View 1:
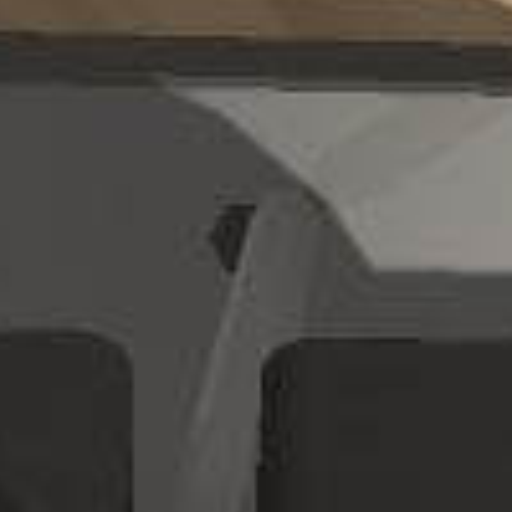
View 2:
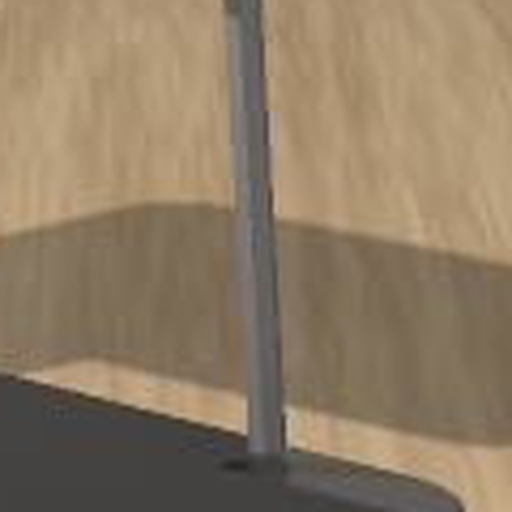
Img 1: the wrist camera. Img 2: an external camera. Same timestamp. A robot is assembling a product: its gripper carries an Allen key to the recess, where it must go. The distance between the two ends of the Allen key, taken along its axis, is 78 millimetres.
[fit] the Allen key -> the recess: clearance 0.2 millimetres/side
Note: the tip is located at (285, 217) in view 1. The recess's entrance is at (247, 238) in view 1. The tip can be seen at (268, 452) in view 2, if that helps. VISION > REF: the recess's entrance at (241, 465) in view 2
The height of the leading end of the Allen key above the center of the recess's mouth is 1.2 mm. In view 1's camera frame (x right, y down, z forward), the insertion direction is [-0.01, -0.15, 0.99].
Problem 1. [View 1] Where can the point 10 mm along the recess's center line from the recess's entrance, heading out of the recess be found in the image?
(249, 287)
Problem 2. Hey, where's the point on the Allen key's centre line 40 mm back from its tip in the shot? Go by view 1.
(229, 468)
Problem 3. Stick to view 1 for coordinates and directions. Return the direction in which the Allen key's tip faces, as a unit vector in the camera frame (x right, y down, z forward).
[0.06, -0.15, 0.99]
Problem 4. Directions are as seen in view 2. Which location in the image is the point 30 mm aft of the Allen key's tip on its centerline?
(247, 91)
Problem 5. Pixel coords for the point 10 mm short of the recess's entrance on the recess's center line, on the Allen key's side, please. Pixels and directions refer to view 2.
(241, 348)
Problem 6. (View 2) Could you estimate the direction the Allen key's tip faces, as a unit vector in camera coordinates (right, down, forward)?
[0.04, 0.94, 0.33]
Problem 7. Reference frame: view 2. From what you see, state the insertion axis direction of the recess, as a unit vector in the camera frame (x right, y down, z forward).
[-0.02, 0.93, 0.37]
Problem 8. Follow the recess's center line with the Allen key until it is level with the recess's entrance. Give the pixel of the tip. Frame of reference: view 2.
(268, 466)
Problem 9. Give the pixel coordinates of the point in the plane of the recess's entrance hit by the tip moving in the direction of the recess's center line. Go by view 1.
(285, 212)
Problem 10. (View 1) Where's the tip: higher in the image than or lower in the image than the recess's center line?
Higher
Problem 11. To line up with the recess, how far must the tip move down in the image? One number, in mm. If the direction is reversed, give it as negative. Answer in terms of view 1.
+1
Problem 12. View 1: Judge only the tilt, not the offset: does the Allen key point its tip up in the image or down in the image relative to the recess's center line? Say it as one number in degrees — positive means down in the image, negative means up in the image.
0
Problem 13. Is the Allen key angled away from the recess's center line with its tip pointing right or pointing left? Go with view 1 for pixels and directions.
Right
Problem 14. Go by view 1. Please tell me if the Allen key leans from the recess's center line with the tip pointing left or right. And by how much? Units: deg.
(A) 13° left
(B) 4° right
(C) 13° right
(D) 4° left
B
